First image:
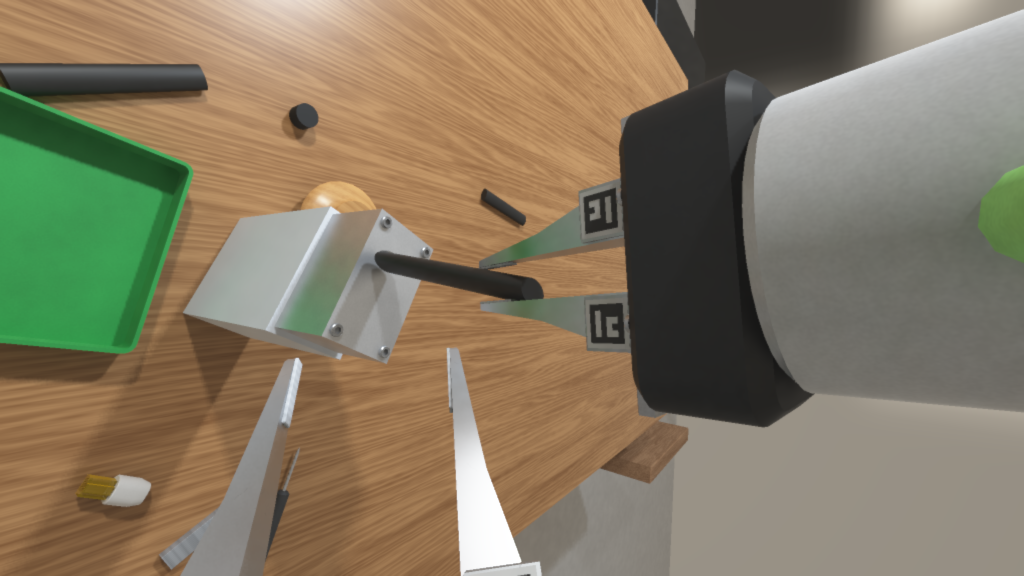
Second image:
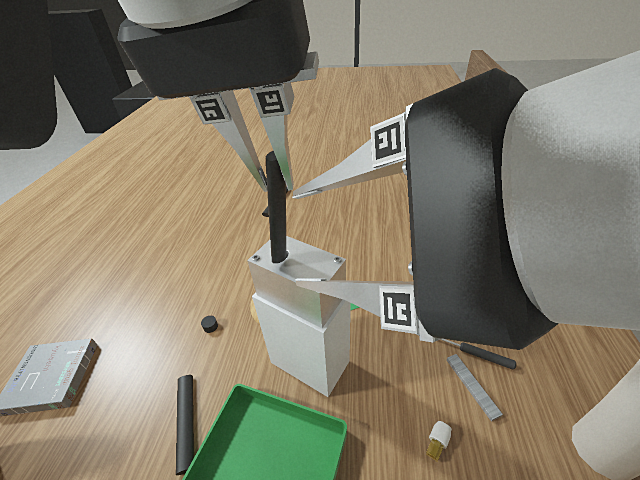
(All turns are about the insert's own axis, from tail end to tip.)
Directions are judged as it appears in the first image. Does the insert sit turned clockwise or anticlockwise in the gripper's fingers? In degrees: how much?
25 degrees clockwise
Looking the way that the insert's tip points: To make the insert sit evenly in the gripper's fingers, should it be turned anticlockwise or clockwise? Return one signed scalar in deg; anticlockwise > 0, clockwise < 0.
+25
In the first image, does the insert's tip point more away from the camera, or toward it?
Away
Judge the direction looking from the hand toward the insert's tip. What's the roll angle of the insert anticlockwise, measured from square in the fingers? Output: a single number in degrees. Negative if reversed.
-25
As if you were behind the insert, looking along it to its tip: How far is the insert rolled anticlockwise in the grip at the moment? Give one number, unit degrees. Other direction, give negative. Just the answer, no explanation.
-25
